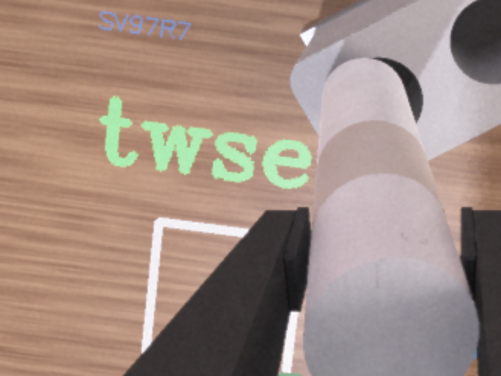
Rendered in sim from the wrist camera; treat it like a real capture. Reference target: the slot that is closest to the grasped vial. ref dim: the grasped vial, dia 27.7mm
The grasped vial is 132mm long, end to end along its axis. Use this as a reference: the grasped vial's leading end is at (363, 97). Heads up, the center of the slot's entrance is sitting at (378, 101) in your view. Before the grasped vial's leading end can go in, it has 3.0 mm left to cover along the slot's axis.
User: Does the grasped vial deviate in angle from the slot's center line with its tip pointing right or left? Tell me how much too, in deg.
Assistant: left, 4.6 degrees
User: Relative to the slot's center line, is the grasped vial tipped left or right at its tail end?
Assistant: right
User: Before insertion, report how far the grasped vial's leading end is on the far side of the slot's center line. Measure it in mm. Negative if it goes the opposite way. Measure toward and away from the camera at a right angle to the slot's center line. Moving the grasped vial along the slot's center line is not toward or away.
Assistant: -2
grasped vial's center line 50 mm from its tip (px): (370, 150)
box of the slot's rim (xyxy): [333, 57, 423, 143]
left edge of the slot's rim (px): (333, 95)
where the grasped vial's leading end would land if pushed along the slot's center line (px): (364, 94)
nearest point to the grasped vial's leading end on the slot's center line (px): (378, 103)
